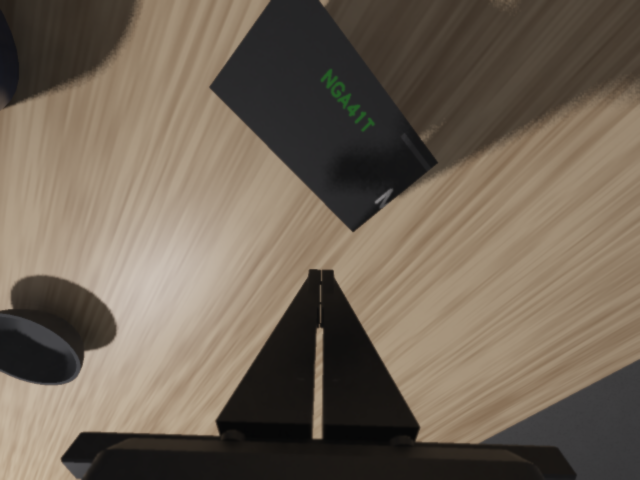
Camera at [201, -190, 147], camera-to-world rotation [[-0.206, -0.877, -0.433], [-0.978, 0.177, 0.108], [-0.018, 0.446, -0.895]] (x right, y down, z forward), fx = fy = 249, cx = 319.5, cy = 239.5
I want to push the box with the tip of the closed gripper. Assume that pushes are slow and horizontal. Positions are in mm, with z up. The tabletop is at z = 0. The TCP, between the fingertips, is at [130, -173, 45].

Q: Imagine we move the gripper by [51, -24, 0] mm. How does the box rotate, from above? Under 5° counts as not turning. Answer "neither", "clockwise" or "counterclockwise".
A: counterclockwise
